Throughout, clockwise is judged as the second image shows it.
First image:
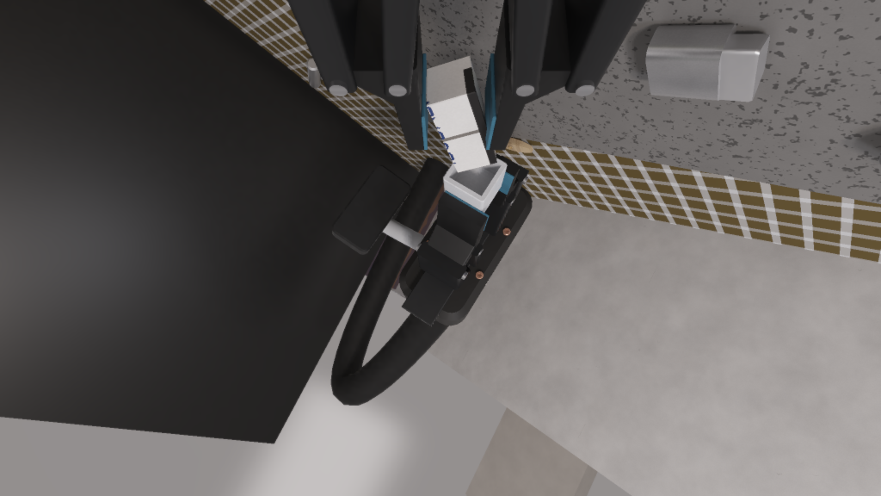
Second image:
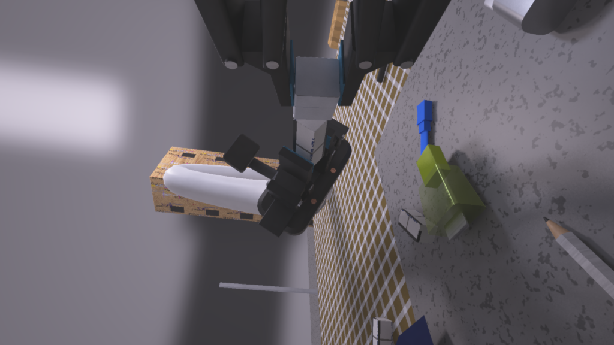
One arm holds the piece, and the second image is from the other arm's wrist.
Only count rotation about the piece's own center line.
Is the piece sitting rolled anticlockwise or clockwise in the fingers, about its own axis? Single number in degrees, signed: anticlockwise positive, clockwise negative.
-5.2
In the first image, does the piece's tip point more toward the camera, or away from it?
Away
